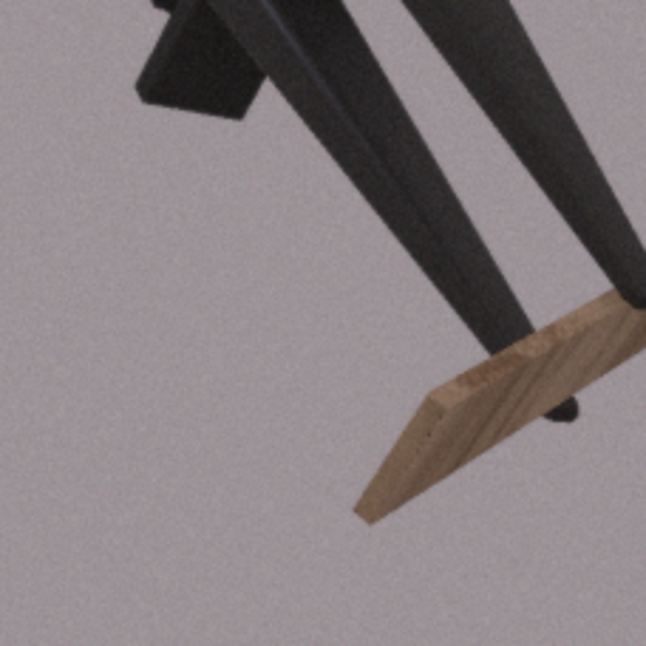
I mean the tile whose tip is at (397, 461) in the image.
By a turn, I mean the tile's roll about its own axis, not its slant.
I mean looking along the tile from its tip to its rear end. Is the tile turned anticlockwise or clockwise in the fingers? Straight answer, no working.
Anticlockwise
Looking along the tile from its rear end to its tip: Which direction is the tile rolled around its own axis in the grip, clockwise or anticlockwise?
Clockwise
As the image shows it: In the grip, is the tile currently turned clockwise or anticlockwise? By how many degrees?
2° anticlockwise
